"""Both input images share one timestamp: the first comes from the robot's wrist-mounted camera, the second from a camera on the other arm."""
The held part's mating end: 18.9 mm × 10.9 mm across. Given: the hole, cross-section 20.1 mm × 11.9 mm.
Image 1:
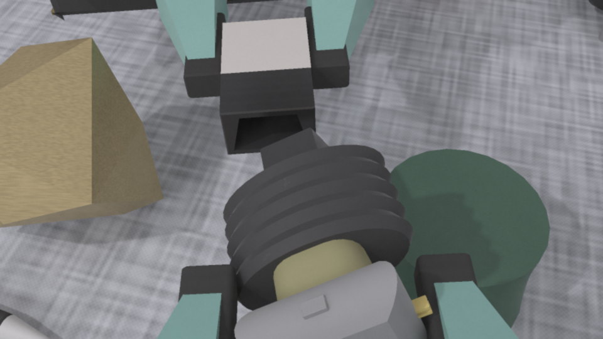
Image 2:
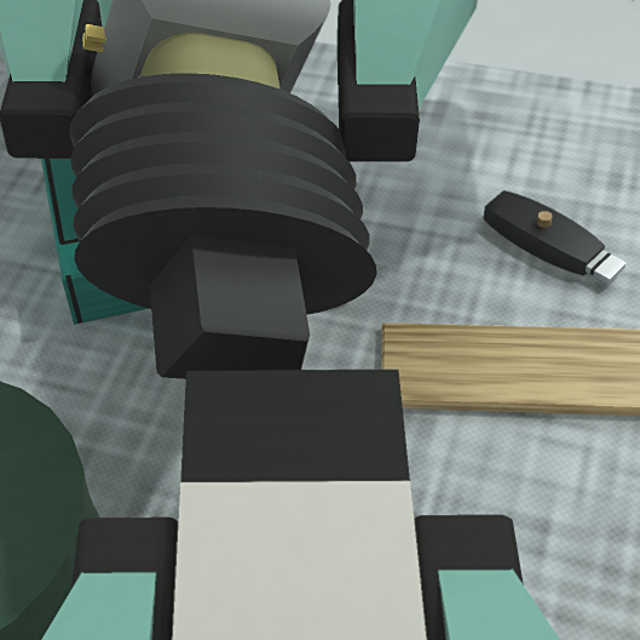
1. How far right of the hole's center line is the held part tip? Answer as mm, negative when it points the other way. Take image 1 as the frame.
5.8
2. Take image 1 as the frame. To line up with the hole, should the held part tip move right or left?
Left
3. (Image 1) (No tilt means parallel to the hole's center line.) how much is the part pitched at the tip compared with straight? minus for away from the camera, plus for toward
-7°
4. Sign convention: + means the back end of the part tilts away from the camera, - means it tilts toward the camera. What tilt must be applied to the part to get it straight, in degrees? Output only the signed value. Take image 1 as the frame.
+7
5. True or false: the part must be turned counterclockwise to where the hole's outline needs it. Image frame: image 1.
False
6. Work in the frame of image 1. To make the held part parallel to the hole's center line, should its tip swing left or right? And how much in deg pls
7° right
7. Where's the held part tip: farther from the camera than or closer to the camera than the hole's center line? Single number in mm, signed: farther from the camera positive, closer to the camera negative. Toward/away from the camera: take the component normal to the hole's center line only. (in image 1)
-0.4
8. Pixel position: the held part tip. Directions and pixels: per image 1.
[293, 151]
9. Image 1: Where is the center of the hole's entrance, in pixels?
[269, 132]
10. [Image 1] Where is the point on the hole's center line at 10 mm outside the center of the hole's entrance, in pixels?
[270, 161]
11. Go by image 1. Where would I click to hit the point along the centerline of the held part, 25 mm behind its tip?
[311, 224]
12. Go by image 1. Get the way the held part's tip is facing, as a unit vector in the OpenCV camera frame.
[-0.17, -0.67, 0.72]
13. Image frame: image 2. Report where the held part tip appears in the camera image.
[243, 360]
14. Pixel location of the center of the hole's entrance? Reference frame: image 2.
[291, 409]
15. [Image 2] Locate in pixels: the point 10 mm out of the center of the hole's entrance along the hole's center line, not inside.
[290, 345]
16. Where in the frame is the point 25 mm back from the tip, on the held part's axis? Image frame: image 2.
[222, 204]
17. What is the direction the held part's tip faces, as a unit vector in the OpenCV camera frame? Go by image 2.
[0.12, 0.82, -0.56]
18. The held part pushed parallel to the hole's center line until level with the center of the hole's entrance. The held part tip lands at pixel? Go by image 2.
[242, 409]
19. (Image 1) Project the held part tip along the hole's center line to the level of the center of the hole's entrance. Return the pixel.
[292, 130]
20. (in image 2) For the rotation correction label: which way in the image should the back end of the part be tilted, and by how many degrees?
Right, 7°
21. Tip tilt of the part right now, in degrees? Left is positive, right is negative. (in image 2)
-7°
